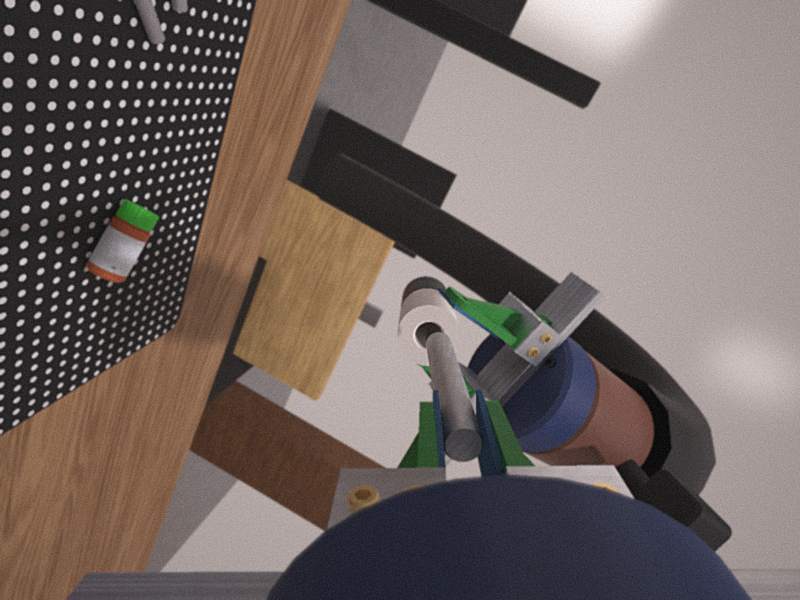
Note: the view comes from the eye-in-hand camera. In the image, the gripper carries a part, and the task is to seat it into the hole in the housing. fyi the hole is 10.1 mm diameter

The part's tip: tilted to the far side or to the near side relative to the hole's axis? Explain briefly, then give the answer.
If it were straight, the part would be seen about 17° from end-on
It's seen about 20° from end-on
Its rear end leans 20 - 17 = 3° to the far side, so its tip points to the near side
=> near side

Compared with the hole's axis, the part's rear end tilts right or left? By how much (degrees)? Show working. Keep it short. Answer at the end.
Tip at (438, 344)
50 mm back along its center line: (456, 414)
If it were straight, that would be at (448, 406)
The difference has a component of 6.8 px right
At about 4.19 px/mm, that's 6.8 / 4.19 = 1.6 mm
Its rear end leans asin(1.6 / 50) = 2° that way, so its tip points left
=> right, 2 degrees

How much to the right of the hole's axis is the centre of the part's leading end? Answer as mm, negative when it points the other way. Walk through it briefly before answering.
Tip at (438, 344), hole at (428, 335)
Gap along the axis ≈ 9.9 mm
Pushed straight in, it lands at (437, 335)
Its miss has a component of 8.5 px right
Scale that way ≈ 2.79 px/mm
Offset = 8.5 / 2.79 = 3.0 mm
=> 3.0
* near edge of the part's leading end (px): (437, 333)
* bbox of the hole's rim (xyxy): [414, 322, 442, 349]
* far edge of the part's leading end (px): (439, 354)
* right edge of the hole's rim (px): (442, 334)
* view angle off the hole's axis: 16 degrees
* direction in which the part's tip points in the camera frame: [-0.01, -0.25, 0.97]
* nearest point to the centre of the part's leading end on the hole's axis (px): (429, 344)
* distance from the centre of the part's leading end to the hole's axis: 3.1 mm
